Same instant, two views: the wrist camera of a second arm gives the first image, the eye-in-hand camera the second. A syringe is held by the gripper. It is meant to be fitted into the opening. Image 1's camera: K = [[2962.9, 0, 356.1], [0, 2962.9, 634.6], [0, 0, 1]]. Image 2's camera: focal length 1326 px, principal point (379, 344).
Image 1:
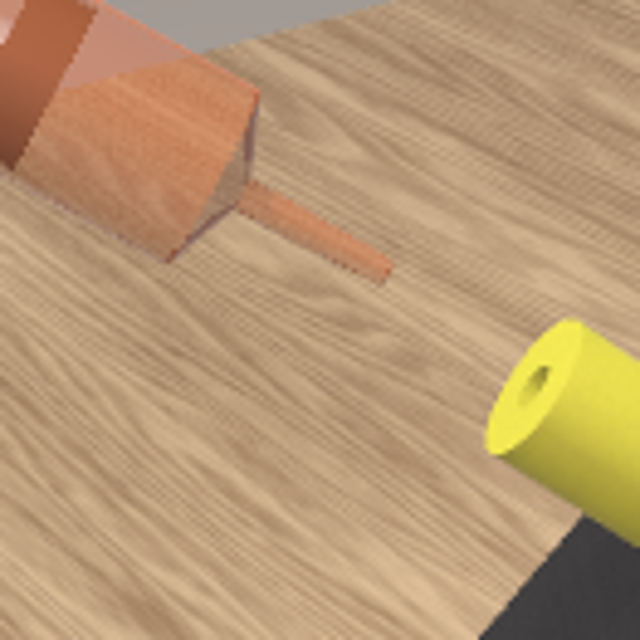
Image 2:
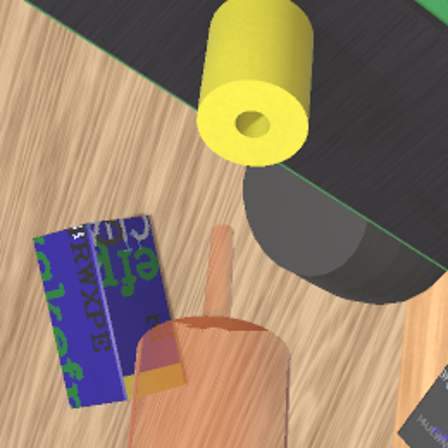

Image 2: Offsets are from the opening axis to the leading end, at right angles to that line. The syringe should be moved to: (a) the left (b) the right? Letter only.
b
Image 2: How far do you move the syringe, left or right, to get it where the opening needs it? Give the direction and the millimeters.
2.3 mm right
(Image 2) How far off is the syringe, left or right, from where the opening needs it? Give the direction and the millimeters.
2.3 mm left
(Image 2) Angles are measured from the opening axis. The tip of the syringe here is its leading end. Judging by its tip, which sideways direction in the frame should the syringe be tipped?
Right
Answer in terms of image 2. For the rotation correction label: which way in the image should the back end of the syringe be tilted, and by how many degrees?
Left, 2°
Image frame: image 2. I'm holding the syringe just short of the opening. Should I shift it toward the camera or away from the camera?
I should shift it toward the camera.
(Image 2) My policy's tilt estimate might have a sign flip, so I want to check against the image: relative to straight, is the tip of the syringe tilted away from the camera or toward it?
The tip is tilted toward the camera.
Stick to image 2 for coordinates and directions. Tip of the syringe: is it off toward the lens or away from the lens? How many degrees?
Toward the lens, 9°
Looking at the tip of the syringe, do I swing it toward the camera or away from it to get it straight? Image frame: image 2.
Away
